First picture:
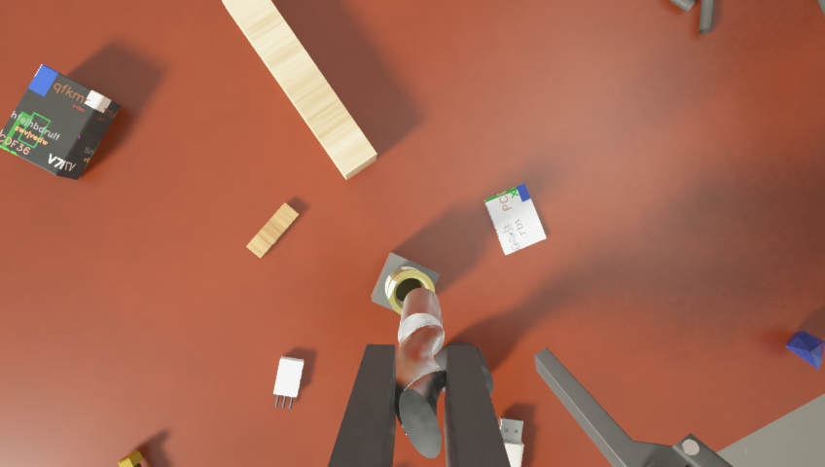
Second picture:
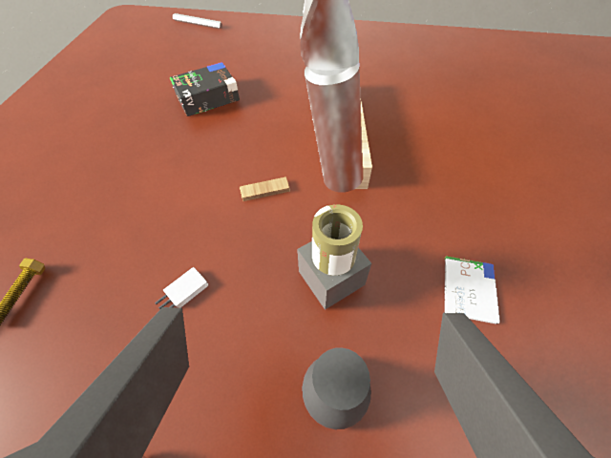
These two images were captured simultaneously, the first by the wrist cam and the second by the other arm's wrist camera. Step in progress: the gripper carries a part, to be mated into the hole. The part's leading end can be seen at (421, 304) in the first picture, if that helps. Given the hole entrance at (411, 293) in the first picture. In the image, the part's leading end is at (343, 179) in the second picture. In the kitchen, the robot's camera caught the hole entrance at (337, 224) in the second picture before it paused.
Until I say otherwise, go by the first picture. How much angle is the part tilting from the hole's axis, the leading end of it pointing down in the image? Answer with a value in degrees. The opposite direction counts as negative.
-5
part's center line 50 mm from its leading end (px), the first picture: (421, 348)
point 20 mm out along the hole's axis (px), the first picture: (417, 299)
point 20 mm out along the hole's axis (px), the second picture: (341, 191)
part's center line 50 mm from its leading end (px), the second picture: (325, 16)
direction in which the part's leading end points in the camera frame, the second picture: [0.17, 0.55, 0.81]
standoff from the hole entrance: 27.1 mm
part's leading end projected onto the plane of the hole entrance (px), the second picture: (338, 226)
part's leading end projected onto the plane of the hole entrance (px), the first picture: (413, 295)
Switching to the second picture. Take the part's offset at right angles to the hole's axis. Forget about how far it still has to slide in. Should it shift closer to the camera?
No
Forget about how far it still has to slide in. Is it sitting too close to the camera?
Yes
